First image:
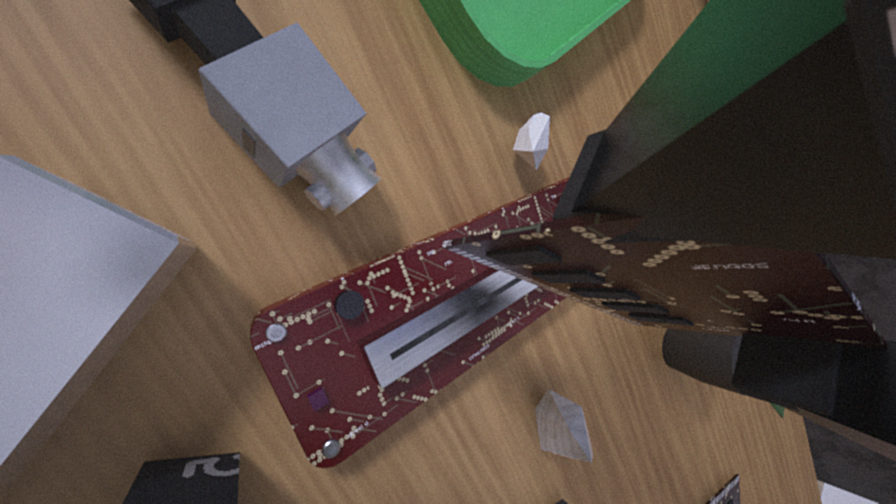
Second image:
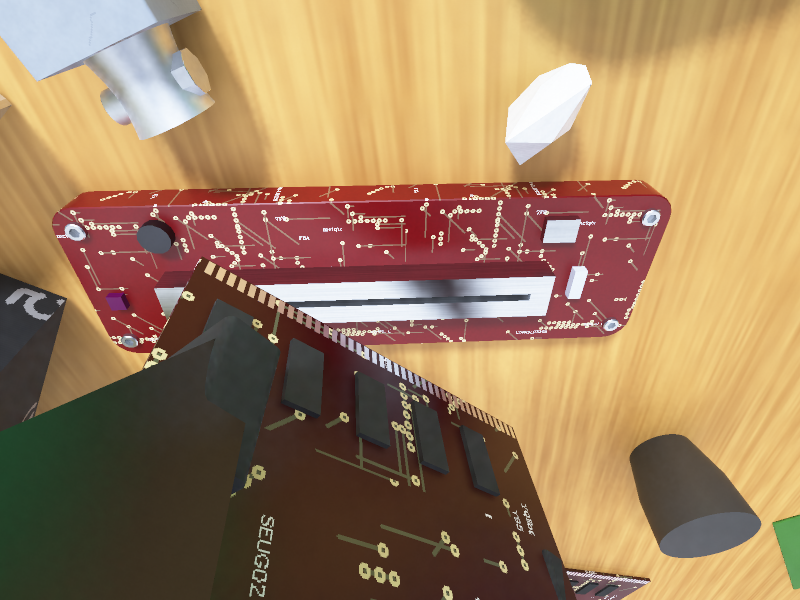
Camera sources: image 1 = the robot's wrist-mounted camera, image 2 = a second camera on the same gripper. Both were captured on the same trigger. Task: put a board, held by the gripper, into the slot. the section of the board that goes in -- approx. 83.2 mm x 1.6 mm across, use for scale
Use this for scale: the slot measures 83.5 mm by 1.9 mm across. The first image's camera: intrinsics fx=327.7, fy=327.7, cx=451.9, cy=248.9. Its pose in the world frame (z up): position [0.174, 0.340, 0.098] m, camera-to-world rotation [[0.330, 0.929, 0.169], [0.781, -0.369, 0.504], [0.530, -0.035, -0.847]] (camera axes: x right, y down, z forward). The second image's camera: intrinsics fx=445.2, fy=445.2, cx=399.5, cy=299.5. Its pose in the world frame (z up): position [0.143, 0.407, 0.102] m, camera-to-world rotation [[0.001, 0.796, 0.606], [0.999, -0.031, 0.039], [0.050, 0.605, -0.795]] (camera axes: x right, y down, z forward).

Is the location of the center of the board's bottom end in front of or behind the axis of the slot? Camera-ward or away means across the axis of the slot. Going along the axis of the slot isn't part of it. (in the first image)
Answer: Behind
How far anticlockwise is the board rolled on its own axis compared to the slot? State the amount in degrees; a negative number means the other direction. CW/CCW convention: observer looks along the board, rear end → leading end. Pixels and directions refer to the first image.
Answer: -40.6
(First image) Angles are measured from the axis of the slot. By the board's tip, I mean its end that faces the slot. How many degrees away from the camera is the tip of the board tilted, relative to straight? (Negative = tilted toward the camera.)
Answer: -1.6°
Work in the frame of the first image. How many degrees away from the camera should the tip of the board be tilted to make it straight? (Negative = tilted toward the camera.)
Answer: 1.6°
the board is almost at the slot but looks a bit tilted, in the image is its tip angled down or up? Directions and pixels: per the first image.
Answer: its tip is angled down.
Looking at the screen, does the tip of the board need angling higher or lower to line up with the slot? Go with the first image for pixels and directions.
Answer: Higher
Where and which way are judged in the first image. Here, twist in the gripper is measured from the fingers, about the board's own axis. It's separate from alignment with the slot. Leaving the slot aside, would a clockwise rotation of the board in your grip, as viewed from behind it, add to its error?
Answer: No
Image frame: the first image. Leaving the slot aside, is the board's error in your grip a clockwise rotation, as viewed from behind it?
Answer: No
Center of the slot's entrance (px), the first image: (503, 288)
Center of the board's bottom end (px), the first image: (559, 292)
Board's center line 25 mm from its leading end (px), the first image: (650, 295)
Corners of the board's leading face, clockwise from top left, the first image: (450, 243), (630, 318), (630, 323), (448, 250)
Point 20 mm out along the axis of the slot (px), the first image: (552, 293)
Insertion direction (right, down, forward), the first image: [-0.53, 0.03, 0.85]
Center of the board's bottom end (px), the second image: (384, 359)
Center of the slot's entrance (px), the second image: (359, 302)
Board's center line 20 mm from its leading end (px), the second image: (392, 436)
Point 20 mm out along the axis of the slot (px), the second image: (357, 361)
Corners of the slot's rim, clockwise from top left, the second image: (189, 304), (524, 294), (522, 300), (192, 311)
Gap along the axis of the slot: 17.1 mm
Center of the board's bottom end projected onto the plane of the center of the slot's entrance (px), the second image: (383, 310)
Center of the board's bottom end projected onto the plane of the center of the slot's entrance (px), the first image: (517, 288)
